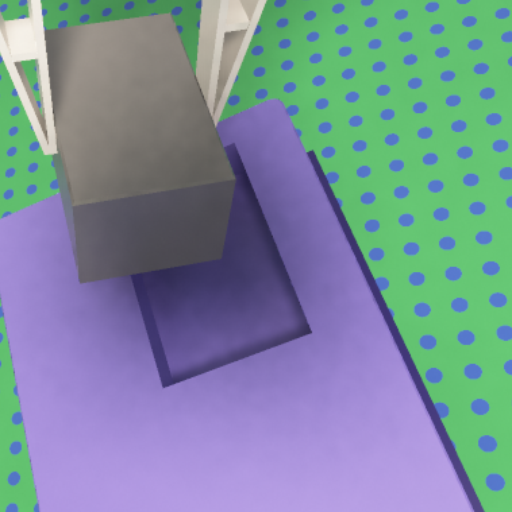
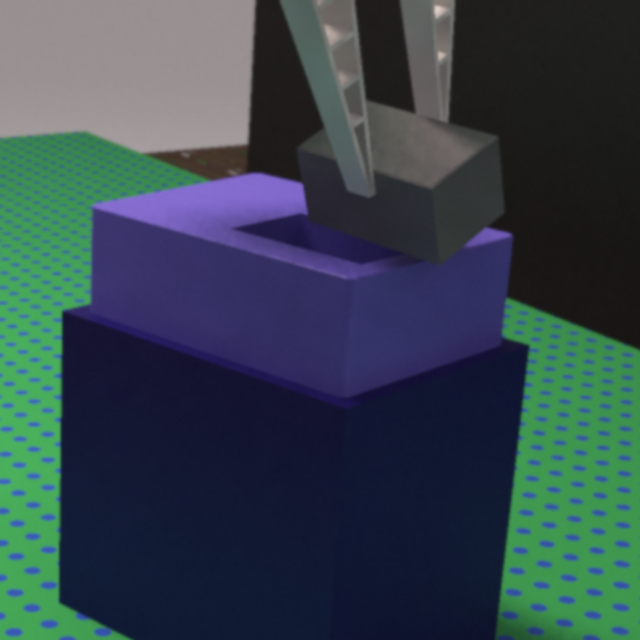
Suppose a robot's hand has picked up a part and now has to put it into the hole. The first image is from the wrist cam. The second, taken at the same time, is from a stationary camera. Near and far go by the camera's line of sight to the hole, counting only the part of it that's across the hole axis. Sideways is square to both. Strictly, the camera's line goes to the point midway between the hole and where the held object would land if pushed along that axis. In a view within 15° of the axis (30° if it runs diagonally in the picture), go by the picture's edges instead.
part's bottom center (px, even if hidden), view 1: (126, 185)
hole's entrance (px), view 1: (200, 258)
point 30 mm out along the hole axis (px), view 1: (158, 190)
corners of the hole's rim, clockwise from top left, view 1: (108, 197), (234, 142), (312, 332), (162, 388)
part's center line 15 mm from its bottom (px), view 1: (126, 138)
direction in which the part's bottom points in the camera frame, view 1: [0.00, 0.54, 0.84]
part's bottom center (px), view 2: (405, 218)
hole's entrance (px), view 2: (329, 237)
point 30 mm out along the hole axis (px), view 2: (336, 138)
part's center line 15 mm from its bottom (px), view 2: (399, 174)
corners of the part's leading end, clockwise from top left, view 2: (311, 222), (373, 174), (502, 214), (439, 265)
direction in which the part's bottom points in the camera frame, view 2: [0.19, 0.76, 0.62]
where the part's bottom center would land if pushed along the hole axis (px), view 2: (402, 246)
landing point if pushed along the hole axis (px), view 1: (139, 204)
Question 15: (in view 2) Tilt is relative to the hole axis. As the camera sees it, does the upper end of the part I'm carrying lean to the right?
No
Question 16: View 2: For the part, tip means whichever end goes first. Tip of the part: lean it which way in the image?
Left
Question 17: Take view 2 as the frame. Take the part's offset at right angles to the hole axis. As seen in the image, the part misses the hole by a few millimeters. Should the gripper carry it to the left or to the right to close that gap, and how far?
To the left, 21.9 mm
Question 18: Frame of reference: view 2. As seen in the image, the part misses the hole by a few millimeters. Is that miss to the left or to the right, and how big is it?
To the right, 21.9 mm
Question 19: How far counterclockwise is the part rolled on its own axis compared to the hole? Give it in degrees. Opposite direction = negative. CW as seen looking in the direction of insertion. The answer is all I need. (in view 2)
-1
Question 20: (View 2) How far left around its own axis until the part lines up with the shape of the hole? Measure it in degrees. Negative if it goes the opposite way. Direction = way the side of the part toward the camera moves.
-1
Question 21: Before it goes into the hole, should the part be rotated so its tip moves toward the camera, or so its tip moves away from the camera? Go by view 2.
It should be rotated so its tip moves toward the camera.
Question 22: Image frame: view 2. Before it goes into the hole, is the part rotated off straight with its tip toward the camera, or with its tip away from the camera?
It's rotated with its tip away from the camera.
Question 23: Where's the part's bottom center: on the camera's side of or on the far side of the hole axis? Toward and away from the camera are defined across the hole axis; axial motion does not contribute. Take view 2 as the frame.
camera's side
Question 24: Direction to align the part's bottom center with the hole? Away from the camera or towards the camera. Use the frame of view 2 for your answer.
away
